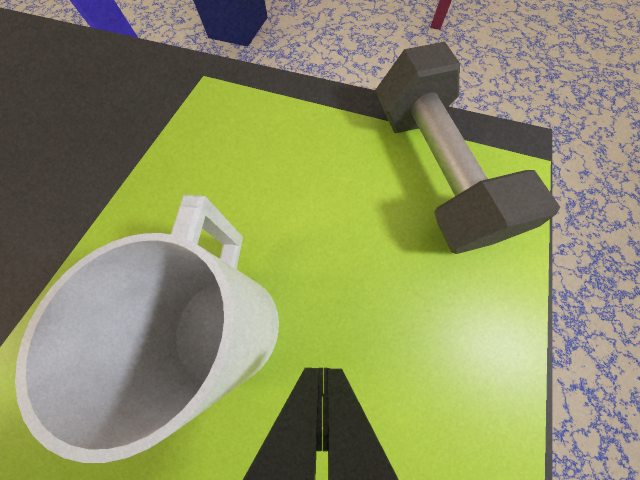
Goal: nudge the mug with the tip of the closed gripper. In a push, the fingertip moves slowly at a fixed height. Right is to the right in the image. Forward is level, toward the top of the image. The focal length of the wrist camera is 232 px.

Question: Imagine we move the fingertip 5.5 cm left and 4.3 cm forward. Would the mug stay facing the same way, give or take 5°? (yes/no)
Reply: no

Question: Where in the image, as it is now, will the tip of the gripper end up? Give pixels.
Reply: (221, 283)

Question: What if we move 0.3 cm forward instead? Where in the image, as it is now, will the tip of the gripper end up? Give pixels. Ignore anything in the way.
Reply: (323, 368)
